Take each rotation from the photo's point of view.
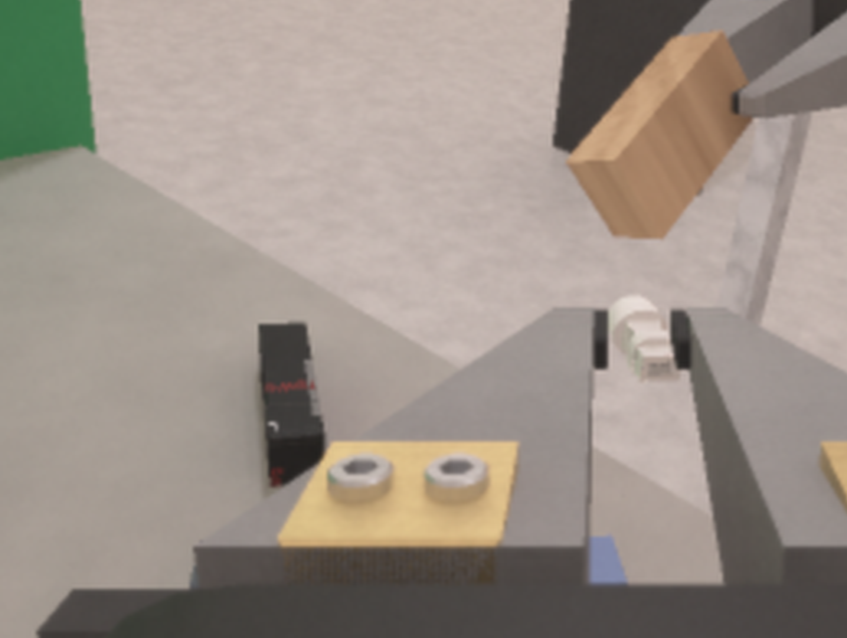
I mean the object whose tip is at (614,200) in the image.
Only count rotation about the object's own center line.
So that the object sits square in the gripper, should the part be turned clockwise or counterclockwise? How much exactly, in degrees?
clockwise, 13°
